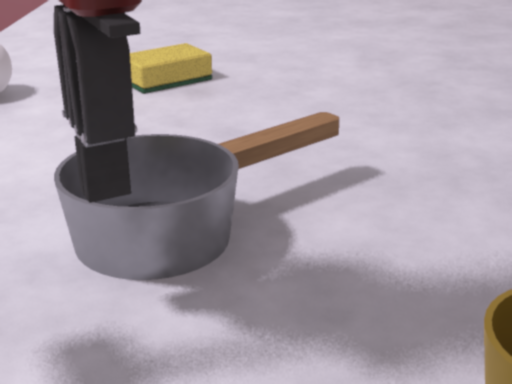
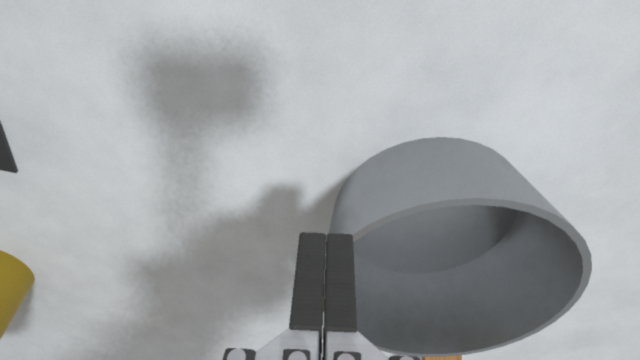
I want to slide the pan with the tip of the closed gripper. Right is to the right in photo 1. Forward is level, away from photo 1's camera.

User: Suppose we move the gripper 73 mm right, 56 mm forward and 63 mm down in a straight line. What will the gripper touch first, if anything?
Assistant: The pan
